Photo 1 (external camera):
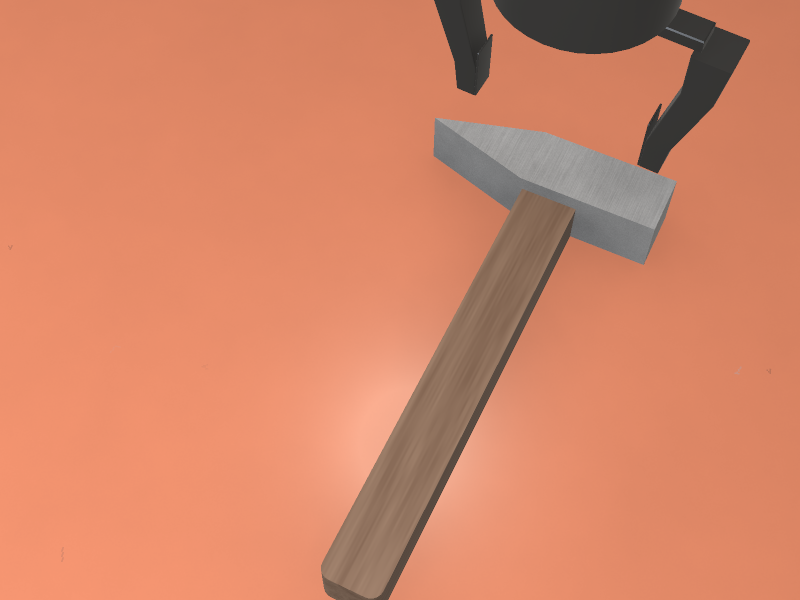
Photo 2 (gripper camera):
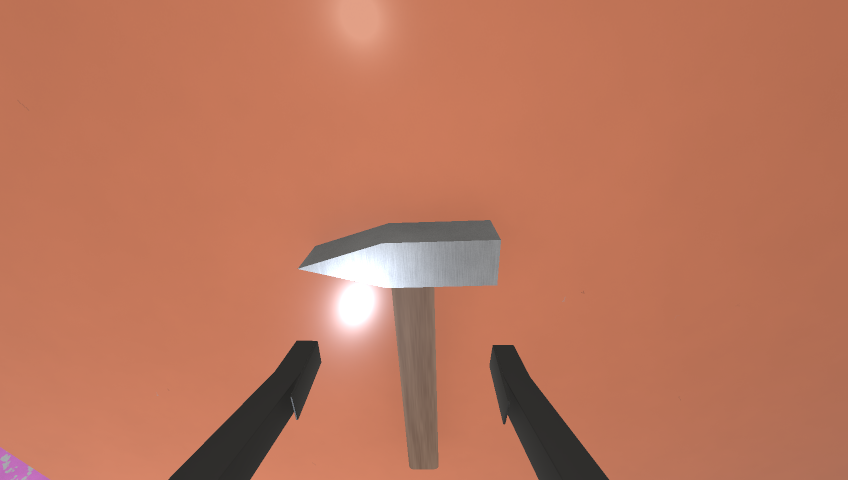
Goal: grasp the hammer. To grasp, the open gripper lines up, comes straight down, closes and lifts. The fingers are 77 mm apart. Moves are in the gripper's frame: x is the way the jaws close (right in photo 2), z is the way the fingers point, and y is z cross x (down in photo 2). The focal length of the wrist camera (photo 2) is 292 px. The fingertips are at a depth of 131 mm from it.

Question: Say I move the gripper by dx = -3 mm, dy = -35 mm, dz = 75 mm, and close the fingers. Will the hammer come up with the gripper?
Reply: No
